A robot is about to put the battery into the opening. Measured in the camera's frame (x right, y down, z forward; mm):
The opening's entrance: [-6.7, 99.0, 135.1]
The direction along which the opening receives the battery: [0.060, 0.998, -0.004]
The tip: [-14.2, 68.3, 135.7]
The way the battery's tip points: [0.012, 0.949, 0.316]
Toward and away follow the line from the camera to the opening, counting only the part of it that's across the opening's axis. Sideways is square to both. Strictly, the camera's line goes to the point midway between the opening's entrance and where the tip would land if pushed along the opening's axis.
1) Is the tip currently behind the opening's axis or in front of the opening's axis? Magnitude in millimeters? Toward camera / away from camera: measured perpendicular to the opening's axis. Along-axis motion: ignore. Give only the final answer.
1.1 mm behind
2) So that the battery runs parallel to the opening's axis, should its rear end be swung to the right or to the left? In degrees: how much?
0 deg
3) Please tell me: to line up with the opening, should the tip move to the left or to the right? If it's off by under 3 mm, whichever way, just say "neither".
right
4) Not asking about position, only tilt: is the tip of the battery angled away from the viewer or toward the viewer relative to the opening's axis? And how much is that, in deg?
19 deg away
